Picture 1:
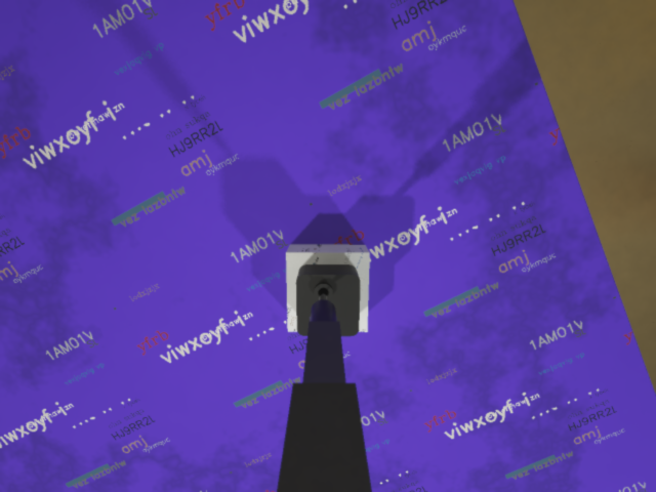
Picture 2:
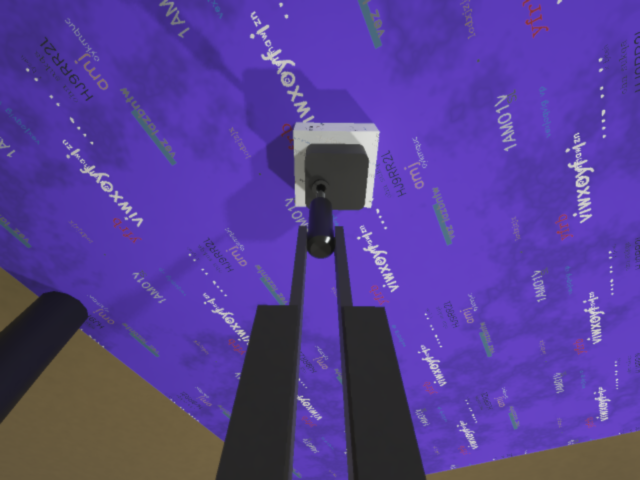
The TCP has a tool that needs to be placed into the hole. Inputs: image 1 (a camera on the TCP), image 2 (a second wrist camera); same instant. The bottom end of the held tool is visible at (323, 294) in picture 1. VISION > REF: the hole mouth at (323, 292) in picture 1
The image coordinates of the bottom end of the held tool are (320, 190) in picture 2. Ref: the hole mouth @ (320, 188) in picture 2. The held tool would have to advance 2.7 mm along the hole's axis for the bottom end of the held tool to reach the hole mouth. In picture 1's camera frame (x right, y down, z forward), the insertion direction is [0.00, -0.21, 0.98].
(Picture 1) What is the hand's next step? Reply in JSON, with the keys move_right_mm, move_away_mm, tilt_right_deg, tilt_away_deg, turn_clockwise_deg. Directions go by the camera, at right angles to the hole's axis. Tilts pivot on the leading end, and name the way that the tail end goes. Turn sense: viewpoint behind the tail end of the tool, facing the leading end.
{"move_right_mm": 0.0, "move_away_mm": 0.0, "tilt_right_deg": 0, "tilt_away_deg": 0, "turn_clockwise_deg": 0}
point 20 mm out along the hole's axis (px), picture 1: (323, 304)
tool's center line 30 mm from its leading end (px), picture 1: (323, 313)
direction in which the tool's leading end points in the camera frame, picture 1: [0.00, -0.21, 0.98]
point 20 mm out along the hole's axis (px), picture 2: (320, 200)
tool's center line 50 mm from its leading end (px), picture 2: (320, 224)
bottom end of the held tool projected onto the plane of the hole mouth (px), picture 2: (320, 188)
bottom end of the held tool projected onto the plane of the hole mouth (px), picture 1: (323, 292)
